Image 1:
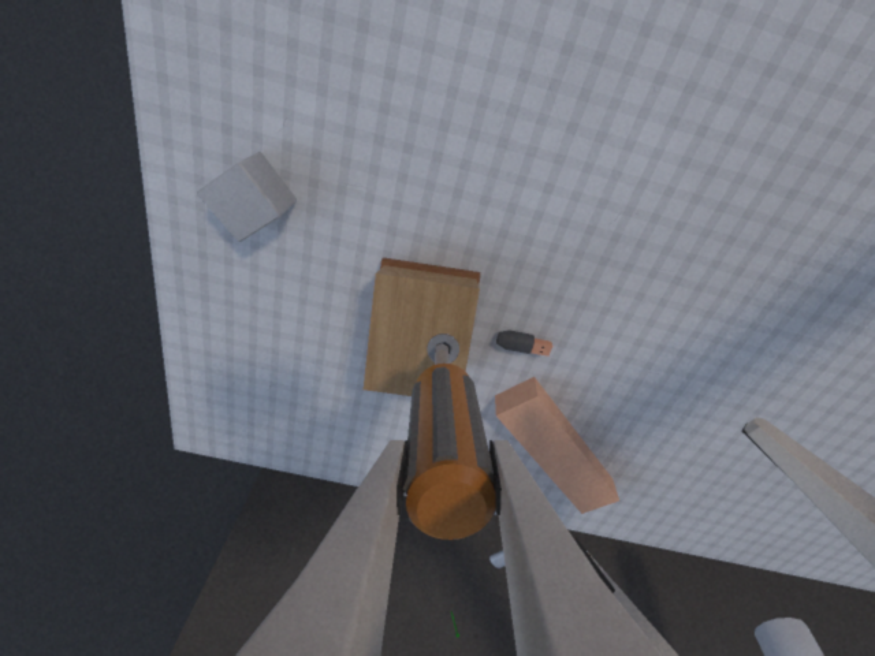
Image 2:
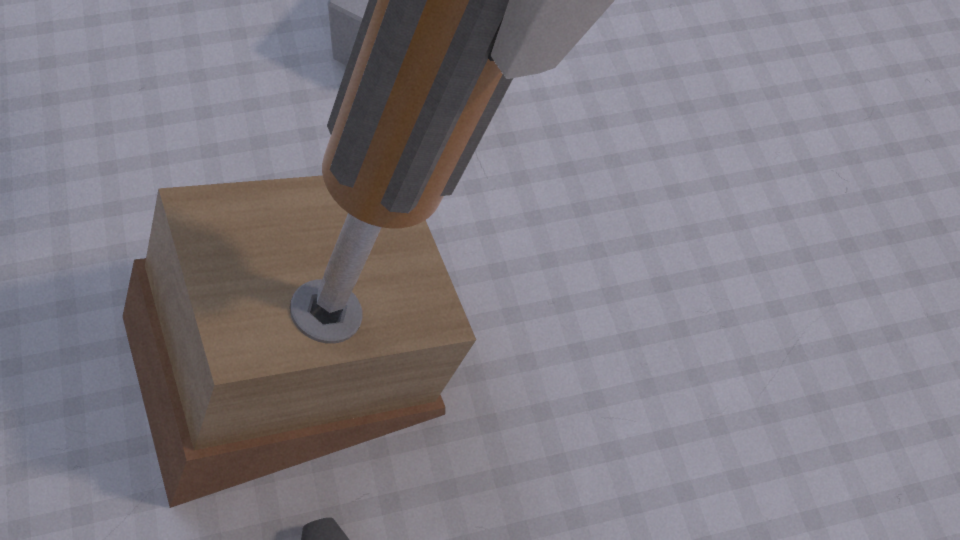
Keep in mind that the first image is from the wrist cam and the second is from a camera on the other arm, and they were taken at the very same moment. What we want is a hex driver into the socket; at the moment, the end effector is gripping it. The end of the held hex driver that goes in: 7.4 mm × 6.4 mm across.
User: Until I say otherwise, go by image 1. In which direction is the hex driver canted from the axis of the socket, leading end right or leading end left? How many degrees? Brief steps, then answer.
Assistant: Leading end at [441, 349]
50 mm back along its center line: [444, 392]
If it were straight, that would be at [439, 388]
The difference has a component of 4.8 px right
At about 2.45 px/mm, that's 4.8 / 2.45 = 2.0 mm
Its tail end leans asin(2.0 / 50) = 2° that way, so its leading end points left
Final answer: Left, 2°

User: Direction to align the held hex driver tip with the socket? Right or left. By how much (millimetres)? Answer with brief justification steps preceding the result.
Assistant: Leading end at [441, 349], socket at [443, 349]
Gap along the axis ≈ 2.2 mm
Pushed straight in, it lands at [441, 348]
Its miss has a component of 1.6 px left
Scale that way ≈ 1.92 px/mm
Offset = 1.6 / 1.92 = 0.8 mm
Final answer: Right, 0.8 mm

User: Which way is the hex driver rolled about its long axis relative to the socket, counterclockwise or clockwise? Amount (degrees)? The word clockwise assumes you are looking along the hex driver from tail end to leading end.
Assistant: Counterclockwise, 9°

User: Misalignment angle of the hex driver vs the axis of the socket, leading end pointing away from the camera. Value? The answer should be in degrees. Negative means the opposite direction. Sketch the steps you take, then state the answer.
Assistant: Leading end at [441, 349]
50 mm back along its center line: [444, 392]
If it were straight, that would be at [439, 388]
The difference has a component of 4.5 px away from the camera
At about 2.28 px/mm, that's 4.5 / 2.28 = 2.0 mm
Its tail end leans asin(2.0 / 50) = 2° that way, so its leading end points towards the camera
Final answer: -2

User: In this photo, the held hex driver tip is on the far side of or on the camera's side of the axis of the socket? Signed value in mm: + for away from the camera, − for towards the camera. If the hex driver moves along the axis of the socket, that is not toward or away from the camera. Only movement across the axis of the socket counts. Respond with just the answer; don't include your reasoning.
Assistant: -0.6
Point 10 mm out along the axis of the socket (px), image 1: [443, 355]
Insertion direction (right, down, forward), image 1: [0.00, -0.26, 0.97]
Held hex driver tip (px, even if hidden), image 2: [330, 299]
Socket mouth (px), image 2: [327, 308]
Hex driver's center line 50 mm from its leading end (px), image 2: [386, 168]
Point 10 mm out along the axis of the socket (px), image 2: [338, 284]
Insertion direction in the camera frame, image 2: [-0.34, 0.56, 0.75]
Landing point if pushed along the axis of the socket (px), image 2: [328, 305]

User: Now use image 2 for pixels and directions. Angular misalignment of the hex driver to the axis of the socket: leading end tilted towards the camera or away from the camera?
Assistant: Away

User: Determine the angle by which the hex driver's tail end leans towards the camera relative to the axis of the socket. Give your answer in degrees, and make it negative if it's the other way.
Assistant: 3

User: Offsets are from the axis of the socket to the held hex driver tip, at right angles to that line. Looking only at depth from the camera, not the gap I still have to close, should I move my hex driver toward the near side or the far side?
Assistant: Toward the near side.

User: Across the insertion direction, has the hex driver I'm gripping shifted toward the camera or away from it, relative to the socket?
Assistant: It has shifted away from the camera.
